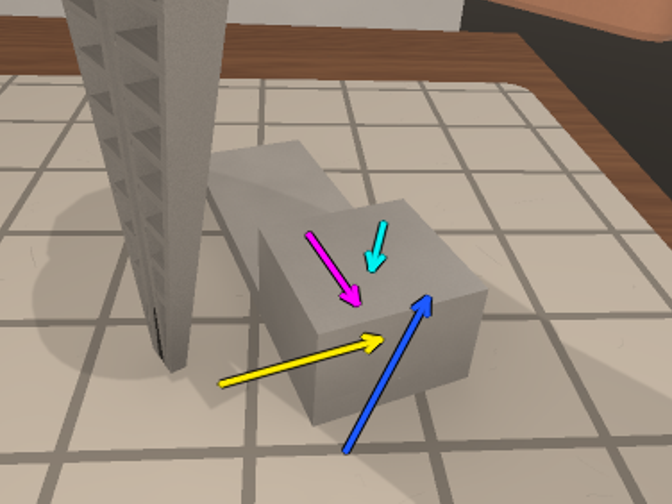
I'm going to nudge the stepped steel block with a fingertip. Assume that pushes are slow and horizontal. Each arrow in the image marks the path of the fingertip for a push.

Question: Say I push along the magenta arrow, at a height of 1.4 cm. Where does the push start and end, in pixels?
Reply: From (308, 234) to (356, 303)

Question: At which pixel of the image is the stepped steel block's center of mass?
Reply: (329, 264)

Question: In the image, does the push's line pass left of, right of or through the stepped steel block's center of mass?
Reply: Through it

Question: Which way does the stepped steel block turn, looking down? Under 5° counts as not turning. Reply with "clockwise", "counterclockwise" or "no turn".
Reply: no turn
